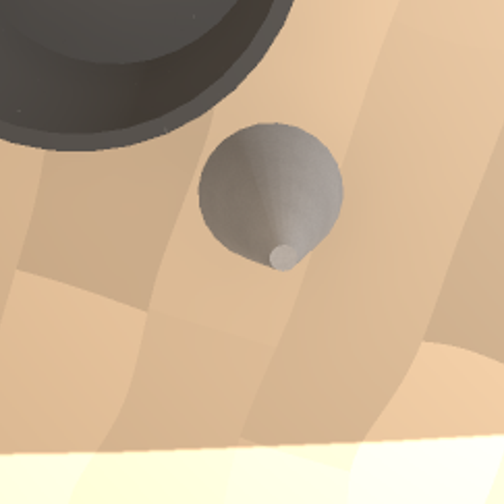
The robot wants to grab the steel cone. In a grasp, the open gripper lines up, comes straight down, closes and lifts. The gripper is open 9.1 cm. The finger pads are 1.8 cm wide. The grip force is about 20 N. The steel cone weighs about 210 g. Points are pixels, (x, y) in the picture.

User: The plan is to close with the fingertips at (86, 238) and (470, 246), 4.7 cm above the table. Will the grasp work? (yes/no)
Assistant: yes
